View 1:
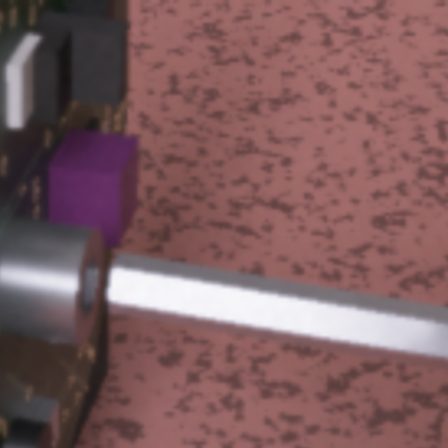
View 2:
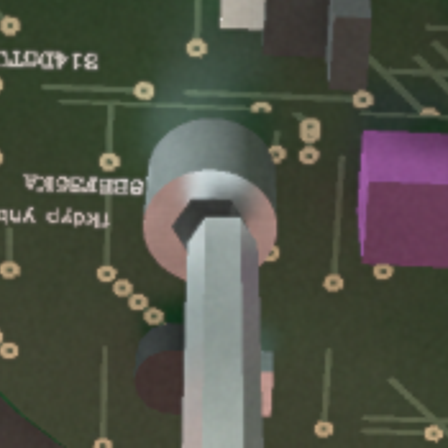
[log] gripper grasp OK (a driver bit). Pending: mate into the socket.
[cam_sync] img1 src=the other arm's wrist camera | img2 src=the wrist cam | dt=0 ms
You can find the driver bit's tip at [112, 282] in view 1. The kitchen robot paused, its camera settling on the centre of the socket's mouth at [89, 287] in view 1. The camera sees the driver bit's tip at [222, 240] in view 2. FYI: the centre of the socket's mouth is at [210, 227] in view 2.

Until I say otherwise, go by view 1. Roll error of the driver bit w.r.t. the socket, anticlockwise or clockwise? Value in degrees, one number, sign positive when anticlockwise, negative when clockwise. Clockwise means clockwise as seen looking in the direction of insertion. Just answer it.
2.2

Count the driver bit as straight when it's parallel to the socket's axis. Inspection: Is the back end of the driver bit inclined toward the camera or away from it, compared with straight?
The back end is inclined 1.6° away from the camera.

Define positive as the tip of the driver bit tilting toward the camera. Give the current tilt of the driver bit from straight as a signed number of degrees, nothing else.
1.6
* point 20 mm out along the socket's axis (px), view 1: [274, 315]
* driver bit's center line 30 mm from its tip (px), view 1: [393, 329]
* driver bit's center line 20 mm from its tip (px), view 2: [222, 401]
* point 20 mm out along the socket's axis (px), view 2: [205, 378]
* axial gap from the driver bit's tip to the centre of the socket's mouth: 2.2 mm
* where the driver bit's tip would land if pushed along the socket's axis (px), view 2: [223, 225]
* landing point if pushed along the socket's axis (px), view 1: [92, 279]

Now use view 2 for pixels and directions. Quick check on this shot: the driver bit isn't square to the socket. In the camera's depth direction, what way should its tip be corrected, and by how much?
Away from the camera, 1.7°
